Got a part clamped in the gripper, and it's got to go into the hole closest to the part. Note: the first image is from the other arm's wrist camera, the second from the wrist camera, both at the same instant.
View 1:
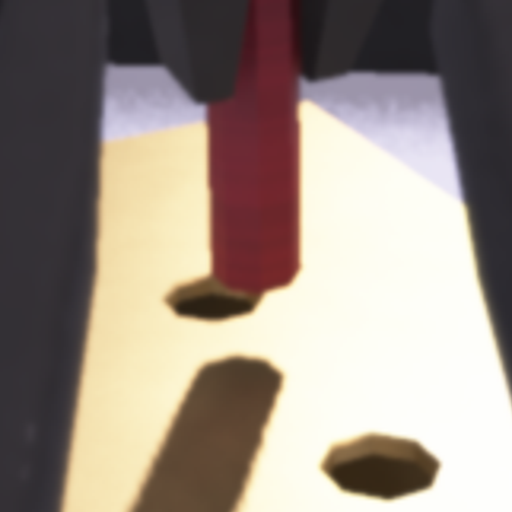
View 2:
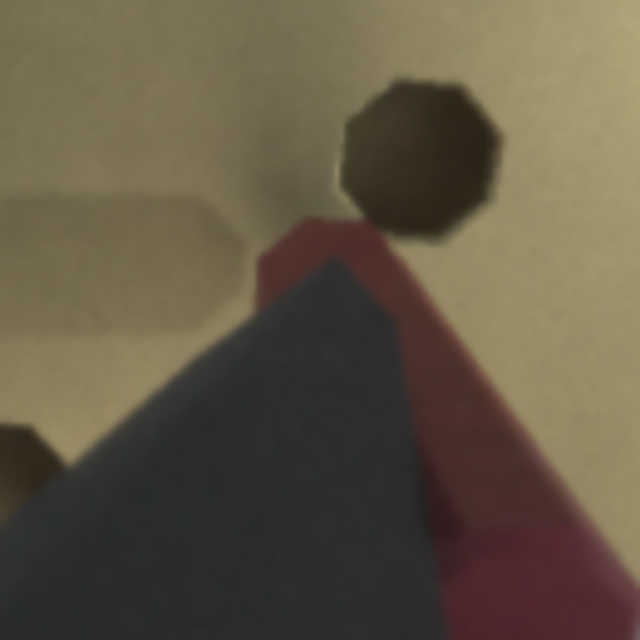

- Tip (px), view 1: (256, 276)
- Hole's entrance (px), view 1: (213, 297)
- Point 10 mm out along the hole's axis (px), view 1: (212, 240)
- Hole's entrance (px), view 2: (419, 162)
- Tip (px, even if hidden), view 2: (329, 289)
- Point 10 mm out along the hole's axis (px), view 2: (442, 184)
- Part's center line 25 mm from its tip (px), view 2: (377, 388)
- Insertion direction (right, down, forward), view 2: [-0.18, -0.12, 0.98]
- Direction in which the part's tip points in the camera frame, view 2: [-0.18, -0.12, 0.98]
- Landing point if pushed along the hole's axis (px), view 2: (315, 260)
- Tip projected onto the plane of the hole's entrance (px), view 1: (257, 332)

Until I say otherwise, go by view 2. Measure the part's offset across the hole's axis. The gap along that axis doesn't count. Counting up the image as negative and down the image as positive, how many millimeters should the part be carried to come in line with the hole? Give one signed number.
-9.1 mm

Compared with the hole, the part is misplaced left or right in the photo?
Left
